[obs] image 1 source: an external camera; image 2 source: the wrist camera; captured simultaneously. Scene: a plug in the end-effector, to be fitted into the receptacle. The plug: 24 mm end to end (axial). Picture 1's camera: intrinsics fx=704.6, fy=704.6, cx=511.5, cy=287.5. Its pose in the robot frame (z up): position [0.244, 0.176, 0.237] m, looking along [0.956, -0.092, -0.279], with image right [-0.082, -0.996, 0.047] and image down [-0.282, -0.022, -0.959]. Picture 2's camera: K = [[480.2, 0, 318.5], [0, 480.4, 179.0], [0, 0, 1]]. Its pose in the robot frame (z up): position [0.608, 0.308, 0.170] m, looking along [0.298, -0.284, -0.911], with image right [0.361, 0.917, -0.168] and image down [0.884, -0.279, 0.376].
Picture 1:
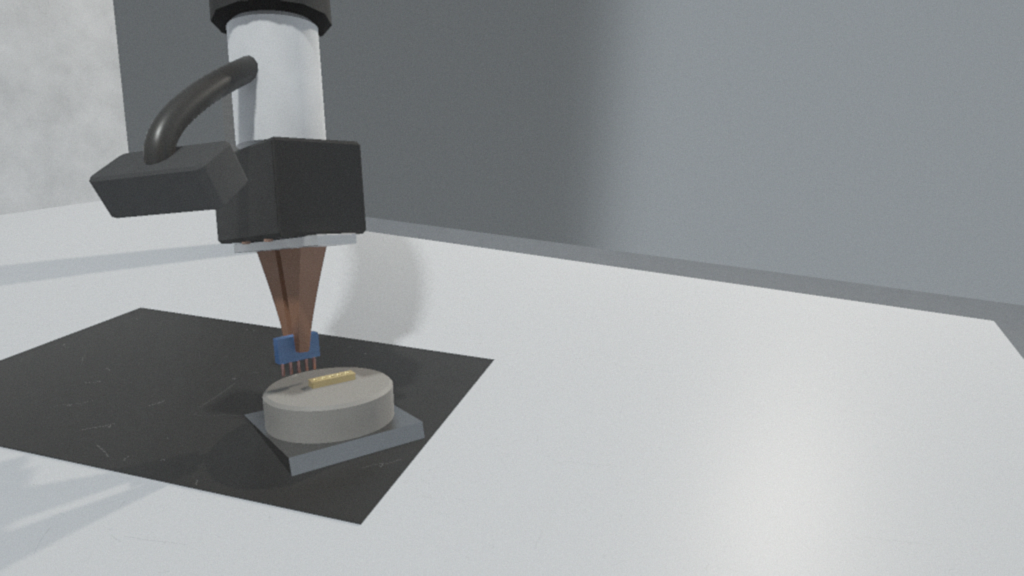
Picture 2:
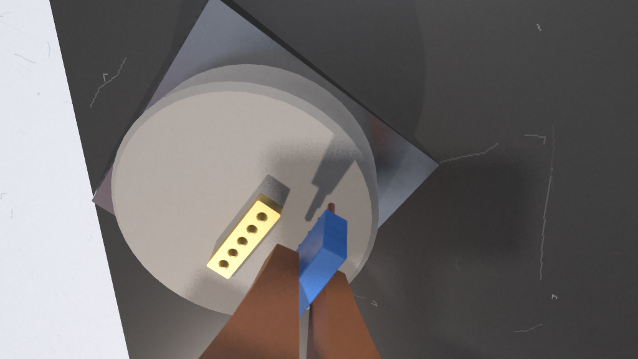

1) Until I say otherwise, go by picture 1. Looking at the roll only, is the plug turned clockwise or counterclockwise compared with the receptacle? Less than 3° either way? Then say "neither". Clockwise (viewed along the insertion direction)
Counterclockwise
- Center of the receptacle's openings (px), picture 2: [242, 241]
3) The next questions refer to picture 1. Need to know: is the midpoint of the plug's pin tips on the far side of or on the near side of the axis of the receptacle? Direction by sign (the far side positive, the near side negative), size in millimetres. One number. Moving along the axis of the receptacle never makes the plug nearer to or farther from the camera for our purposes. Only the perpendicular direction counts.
7
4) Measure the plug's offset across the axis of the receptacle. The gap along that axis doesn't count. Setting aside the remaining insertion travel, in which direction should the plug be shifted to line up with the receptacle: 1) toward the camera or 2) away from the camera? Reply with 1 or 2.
1
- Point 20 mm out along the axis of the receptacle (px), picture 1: [329, 345]
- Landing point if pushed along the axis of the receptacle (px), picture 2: [312, 228]
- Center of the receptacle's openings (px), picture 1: [332, 376]
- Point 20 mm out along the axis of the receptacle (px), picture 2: [224, 287]
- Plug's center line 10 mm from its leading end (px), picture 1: [297, 356]
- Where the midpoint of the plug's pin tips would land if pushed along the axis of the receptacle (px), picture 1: [299, 376]
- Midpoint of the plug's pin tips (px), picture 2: [311, 233]
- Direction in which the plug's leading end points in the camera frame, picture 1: [0.03, 0.98, 0.17]
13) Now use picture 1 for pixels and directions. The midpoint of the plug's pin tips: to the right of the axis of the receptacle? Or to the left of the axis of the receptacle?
Left
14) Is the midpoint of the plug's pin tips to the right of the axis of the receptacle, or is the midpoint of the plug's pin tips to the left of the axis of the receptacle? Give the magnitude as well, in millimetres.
19 mm left
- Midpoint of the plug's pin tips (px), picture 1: [299, 372]
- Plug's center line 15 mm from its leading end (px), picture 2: [306, 268]
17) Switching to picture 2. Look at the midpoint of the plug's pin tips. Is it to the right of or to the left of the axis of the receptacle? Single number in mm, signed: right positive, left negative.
18
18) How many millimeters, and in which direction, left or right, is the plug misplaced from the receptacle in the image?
18 mm, right
